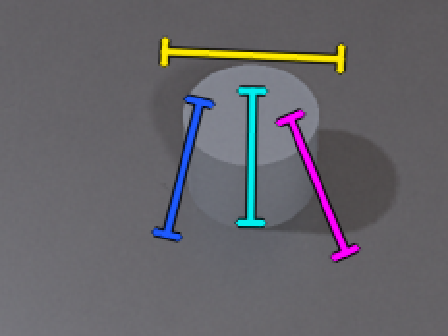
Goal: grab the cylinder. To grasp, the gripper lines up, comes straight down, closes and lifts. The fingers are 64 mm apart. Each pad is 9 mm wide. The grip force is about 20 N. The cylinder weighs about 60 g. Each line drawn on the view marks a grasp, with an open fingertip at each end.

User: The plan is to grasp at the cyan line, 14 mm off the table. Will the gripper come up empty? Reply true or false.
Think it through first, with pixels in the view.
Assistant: Open fingertips: [250, 222] and [252, 90]
Way in: clear.
The fingers overlap it by 23 mm from their tips.
Width at the pads: 48 mm
Once gripped, the pads press on it head-on.
Weight: about 60 g
Center of mass: [251, 146], 1 mm horizontally from the middle of where it's gripped
The pads can hold that.
Answer: false
